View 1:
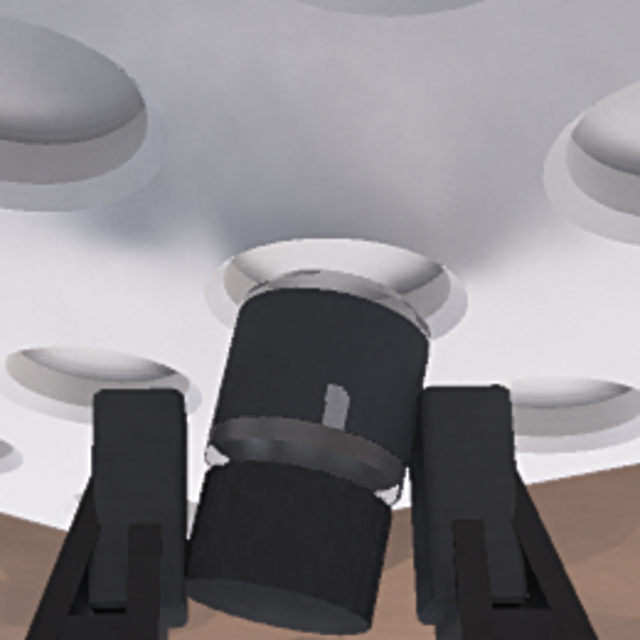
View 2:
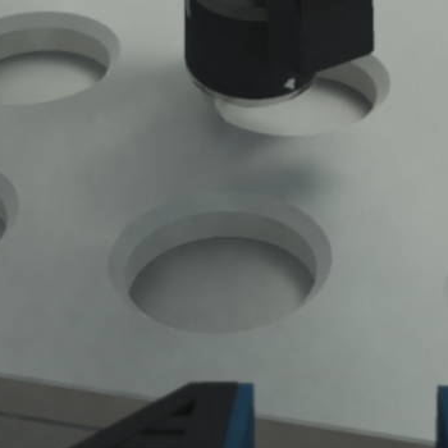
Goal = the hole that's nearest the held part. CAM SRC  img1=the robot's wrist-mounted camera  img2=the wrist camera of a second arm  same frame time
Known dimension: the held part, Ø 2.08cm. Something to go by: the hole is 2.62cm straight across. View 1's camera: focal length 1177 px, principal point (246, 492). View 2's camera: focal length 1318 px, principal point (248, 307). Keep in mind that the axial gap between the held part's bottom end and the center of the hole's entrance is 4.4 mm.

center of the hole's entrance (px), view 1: (335, 303)
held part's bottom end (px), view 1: (338, 308)
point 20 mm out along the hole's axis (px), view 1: (325, 468)
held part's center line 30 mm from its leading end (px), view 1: (281, 574)
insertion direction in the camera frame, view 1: [0.07, -0.95, 0.29]
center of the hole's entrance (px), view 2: (295, 82)
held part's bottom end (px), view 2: (251, 72)
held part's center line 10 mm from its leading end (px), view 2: (254, 19)
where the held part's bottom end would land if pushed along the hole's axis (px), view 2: (252, 96)
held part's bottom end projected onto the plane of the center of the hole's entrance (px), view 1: (340, 272)
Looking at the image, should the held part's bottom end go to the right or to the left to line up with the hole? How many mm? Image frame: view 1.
left, 0.4 mm
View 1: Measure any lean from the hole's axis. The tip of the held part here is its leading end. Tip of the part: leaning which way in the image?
Right
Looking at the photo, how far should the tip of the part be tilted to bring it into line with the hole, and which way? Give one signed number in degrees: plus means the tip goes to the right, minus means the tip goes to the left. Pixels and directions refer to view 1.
-8.3°
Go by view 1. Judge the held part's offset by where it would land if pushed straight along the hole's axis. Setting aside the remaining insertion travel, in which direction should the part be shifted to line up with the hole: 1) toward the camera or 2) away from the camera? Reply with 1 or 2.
2
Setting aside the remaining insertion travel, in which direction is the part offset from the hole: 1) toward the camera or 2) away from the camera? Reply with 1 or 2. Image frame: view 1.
1
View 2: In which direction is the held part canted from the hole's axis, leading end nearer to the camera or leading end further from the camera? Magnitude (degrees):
further, 7.3 degrees
